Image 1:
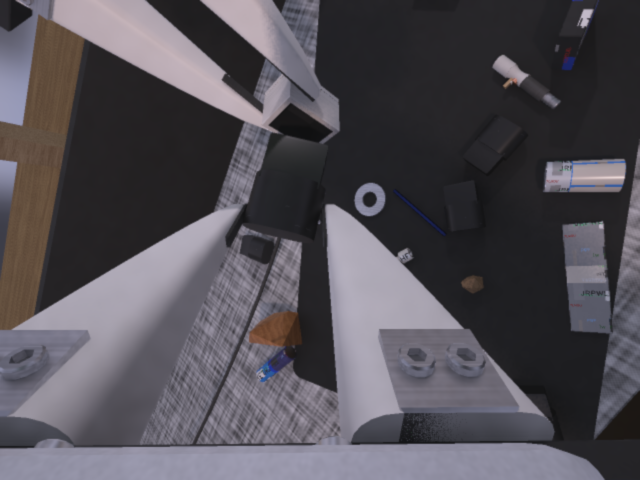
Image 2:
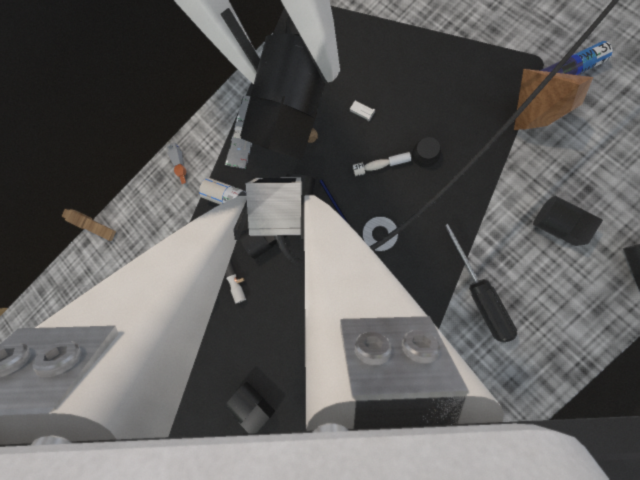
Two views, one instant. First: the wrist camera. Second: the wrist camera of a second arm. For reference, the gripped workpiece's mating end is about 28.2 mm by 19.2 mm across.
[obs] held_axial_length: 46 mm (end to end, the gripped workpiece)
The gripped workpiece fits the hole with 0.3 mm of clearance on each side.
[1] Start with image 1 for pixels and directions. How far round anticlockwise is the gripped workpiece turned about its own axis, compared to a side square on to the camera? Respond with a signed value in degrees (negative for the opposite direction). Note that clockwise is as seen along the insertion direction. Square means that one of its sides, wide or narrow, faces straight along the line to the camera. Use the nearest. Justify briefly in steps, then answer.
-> Across its leading end, its midline runs from x=274, y=141 to x=326, y=153
Square to the camera, that would run from x=274, y=139 to x=325, y=154
So it's rolled about 7° anticlockwise
=> 7
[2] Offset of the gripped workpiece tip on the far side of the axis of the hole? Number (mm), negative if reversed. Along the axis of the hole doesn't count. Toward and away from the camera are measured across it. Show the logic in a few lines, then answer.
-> Image 1: leading end at x=300, y=147, hole at x=301, y=128
Image 2: leading end at x=270, y=149, hole at x=276, y=180
Let g be the gap along the axis, d the offset away from image 1's camera, and s the offset to the right in image 1
s ≈ 0.0 mm
In image 1 it looks 9.0 mm out along the axis: 0.72 g + 0.69 d = 9.0
In image 2 it looks 14.9 mm out along the axis: 1.0 g + 0.04 d + 0.07 s = 14.9
Solving: g = 15.0 mm, d = -2.6 mm
=> -2.6
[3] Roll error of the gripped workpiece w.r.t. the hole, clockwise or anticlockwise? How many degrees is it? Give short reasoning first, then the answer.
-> Across its leading end, its midline runs from x=274, y=141 to x=326, y=153
Matched to the hole, that would run from x=278, y=134 to x=320, y=158
So it's rolled about 38° anticlockwise
=> 38° anticlockwise
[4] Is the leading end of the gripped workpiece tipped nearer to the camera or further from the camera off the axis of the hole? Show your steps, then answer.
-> If it were straight, the gripped workpiece would be seen about 49° from end-on
It's seen about 65° from end-on
Its back end leans 65 - 49 = 16° further from the camera, so its leading end points nearer to the camera
=> Nearer
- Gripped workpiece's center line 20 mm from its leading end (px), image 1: x=291, y=183
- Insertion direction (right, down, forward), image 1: [0.00, -0.91, 0.41]
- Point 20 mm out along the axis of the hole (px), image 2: x=274, y=138
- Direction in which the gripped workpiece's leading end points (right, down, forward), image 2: [-0.32, 0.92, 0.24]
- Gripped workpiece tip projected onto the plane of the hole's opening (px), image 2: x=271, y=180
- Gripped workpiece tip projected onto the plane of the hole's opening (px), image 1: x=301, y=124
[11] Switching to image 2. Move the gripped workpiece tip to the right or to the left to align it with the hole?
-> Right
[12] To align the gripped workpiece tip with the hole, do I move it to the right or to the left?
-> Right
